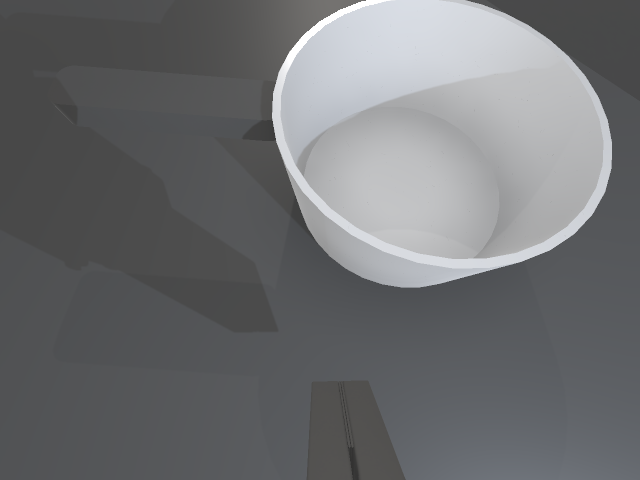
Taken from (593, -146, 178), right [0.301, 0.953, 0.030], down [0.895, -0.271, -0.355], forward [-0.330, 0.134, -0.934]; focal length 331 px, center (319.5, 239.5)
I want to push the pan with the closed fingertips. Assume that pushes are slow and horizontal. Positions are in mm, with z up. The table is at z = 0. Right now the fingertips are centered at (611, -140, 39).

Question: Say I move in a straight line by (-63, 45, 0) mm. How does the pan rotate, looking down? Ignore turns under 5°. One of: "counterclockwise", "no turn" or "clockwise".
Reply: no turn

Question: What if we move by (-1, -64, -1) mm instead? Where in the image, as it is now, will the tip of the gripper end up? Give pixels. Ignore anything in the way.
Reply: (169, 466)

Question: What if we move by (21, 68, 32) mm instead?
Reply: (591, 419)

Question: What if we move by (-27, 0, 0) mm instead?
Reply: (318, 337)
